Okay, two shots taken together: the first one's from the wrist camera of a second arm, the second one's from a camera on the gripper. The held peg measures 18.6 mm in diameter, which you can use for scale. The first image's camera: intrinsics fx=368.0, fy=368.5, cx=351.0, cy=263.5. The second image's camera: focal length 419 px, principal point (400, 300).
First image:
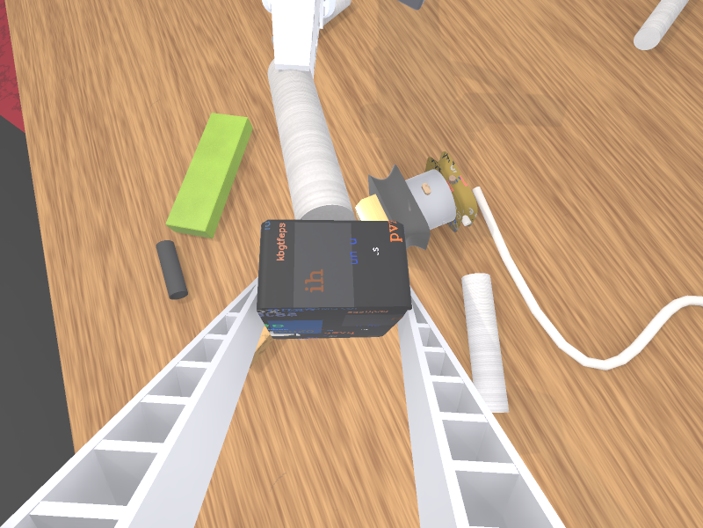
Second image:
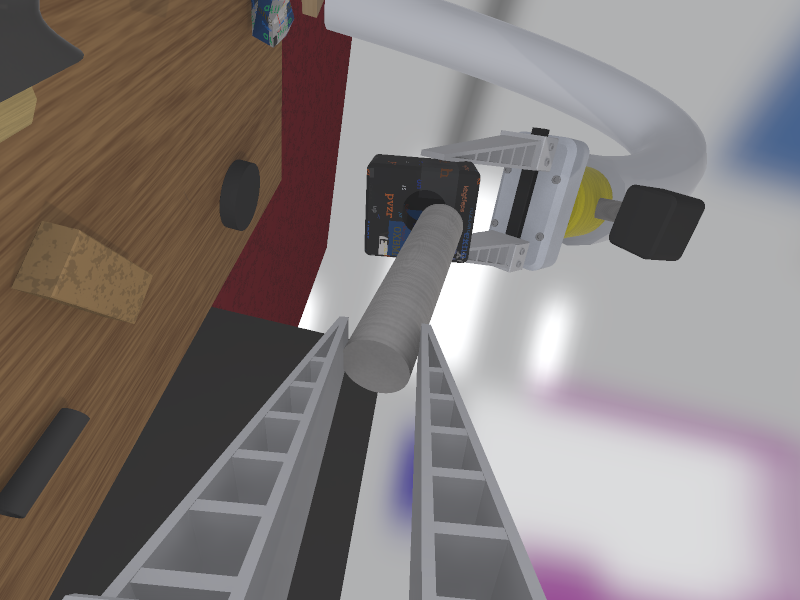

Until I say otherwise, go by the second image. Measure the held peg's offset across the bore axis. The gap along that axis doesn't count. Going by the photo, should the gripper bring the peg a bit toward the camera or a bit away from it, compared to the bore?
A bit toward the camera, 4 mm.
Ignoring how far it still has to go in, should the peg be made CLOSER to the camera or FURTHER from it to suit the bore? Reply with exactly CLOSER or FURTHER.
CLOSER
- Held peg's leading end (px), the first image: (326, 225)
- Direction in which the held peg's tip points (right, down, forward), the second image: [0.27, -0.57, 0.77]
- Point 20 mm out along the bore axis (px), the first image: (334, 195)
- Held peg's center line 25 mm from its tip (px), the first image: (312, 170)
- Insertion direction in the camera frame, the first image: [0.04, 0.94, -0.35]
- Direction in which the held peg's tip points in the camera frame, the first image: [0.23, 0.82, -0.52]
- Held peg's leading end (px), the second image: (440, 225)
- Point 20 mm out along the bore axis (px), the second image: (424, 227)
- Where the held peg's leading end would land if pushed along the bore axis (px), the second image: (440, 221)
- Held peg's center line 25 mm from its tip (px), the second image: (427, 254)
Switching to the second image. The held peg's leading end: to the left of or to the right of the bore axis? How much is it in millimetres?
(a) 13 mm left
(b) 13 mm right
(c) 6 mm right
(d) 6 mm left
c
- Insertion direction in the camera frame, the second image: [0.05, -0.46, 0.89]
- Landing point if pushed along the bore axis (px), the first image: (326, 239)
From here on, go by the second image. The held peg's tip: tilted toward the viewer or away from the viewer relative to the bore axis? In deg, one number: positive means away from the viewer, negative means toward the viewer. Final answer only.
-8
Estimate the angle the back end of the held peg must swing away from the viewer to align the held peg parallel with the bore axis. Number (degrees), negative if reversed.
-8
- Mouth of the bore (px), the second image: (424, 213)
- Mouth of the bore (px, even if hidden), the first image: (335, 248)
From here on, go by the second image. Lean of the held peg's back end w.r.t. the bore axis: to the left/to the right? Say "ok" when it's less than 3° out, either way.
Left
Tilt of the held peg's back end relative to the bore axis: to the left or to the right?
Left
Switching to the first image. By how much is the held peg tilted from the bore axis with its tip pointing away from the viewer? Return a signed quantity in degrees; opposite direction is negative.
-12
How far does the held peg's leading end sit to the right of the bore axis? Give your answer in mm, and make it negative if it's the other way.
-3
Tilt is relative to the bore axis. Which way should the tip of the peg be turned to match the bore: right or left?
Left
